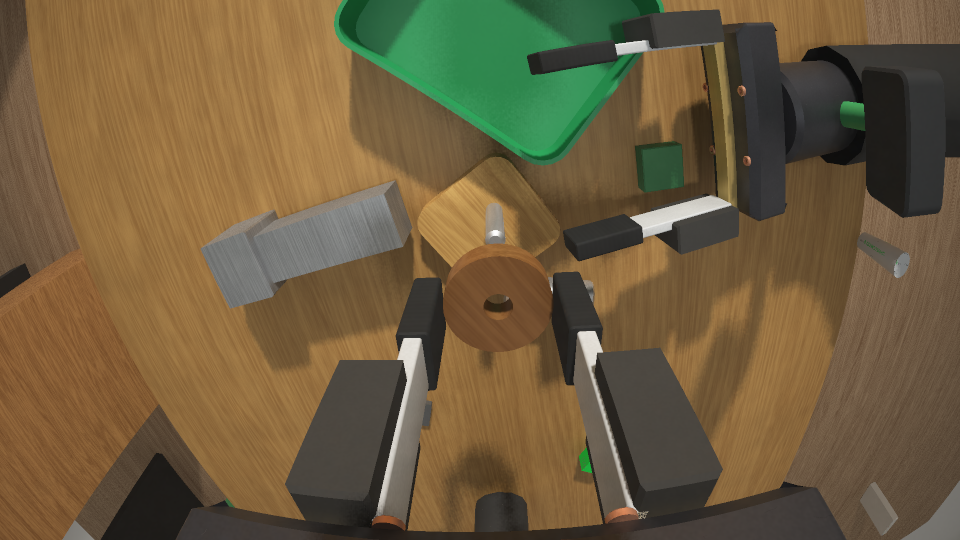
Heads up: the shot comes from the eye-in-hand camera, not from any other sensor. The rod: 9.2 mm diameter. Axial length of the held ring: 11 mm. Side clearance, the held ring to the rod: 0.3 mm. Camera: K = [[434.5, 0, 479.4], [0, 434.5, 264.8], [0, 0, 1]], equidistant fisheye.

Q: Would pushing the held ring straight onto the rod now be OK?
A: Yes. It's lined up and straight, so slide it straight on.
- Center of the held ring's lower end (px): (497, 291)
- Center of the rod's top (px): (495, 241)
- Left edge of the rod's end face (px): (489, 241)
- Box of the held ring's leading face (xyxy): [445, 243, 549, 334]
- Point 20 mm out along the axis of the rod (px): (496, 259)
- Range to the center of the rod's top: 19.6 cm
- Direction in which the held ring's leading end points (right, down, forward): [0.02, -0.42, 0.91]
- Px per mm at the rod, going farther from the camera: 2.1
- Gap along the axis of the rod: 47.9 mm
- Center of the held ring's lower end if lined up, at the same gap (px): (497, 291)
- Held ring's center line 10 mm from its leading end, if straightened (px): (498, 305)
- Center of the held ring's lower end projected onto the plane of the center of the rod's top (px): (495, 241)
